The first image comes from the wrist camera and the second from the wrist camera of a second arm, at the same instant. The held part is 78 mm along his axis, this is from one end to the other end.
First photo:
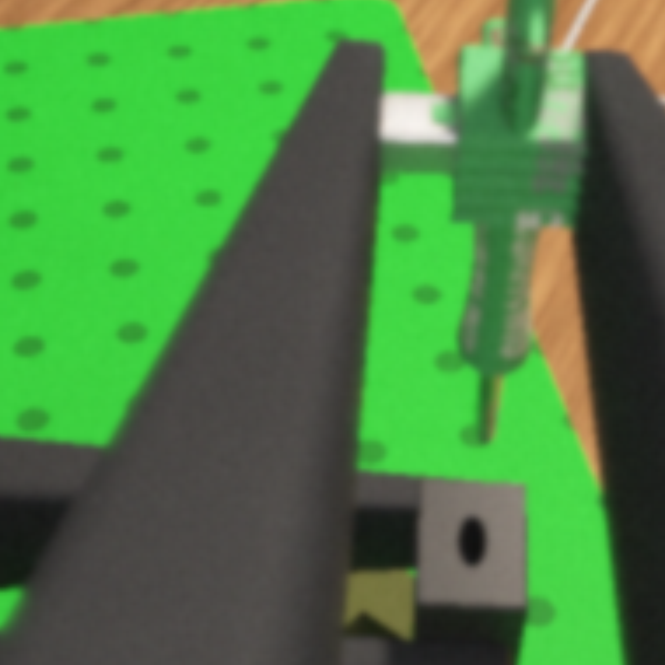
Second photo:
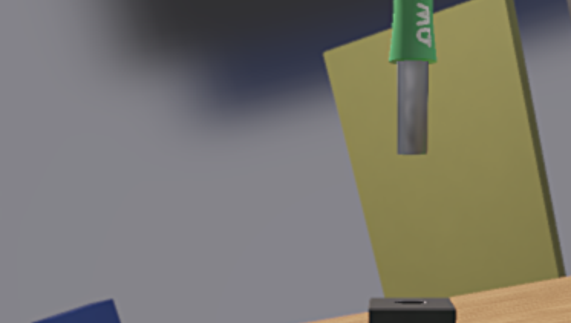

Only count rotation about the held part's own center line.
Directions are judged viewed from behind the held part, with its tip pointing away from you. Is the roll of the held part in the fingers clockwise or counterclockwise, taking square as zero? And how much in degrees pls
0°
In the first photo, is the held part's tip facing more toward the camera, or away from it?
away
